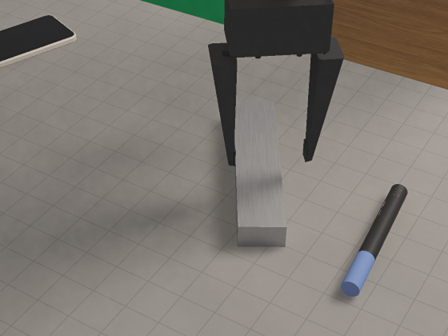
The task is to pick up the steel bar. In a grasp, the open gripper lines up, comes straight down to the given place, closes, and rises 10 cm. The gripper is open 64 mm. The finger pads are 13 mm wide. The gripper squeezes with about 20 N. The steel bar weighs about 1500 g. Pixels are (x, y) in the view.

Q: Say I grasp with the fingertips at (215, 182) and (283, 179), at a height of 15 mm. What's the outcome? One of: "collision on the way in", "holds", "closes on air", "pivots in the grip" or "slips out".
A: pivots in the grip
